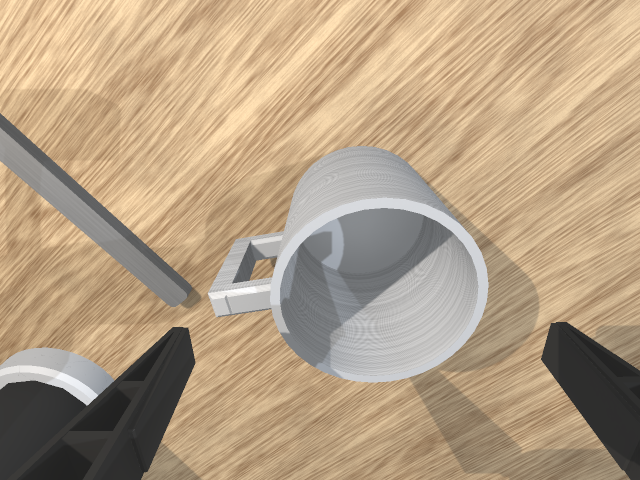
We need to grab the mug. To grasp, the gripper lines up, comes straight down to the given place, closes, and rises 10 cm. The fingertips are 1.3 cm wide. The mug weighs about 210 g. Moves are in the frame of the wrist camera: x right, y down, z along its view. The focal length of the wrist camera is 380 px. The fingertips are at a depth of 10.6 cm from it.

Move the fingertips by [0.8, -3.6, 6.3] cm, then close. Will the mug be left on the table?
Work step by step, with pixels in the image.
Open fingertips: [256, 226] and [478, 222]
Their height above the table: 4.6 cm
Way in: clear.
The fingers overlap it by 4.1 cm from their tips.
Width at the pads: 7.6 cm
Once gripped, the pads press on it about 10° from head-on.
Weight: about 210 g
Center of mass: [352, 244], 1.5 cm horizontally from the middle of where it's gripped
The pads can hold that.
Answer: No.

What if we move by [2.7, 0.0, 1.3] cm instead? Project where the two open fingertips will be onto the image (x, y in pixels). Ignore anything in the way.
[292, 333] and [608, 330]

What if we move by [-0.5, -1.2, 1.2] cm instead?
[188, 296] and [505, 292]

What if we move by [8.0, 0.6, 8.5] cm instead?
[407, 309] and [604, 306]

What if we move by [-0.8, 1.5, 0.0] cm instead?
[164, 397] and [516, 394]

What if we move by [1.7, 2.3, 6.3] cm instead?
[276, 356] and [498, 354]

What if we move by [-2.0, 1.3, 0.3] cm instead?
[127, 385] and [468, 382]
